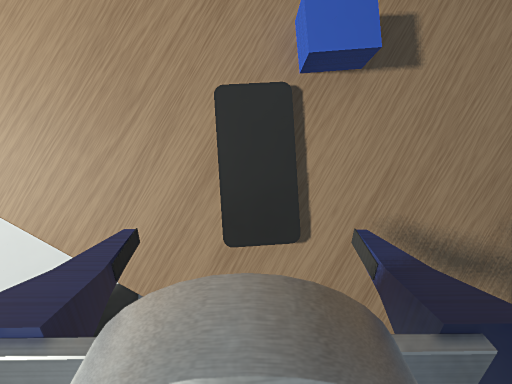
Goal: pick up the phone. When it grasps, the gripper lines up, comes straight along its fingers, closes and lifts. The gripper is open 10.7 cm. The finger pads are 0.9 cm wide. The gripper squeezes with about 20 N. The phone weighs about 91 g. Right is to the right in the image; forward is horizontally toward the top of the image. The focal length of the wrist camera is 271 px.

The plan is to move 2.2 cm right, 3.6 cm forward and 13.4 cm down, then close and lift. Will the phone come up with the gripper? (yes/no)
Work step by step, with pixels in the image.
Open fingertips: (215, 175) and (322, 176)
Their height above the table: 0.4 cm
Way in: clear.
The fingers overlap it by 0.8 cm from their tips.
Width at the pads: 7.7 cm
Once gripped, the pads press on it about 5° from head-on.
Weight: about 91 g
Center of mass: (257, 165)
The pads can hold that.
Answer: yes
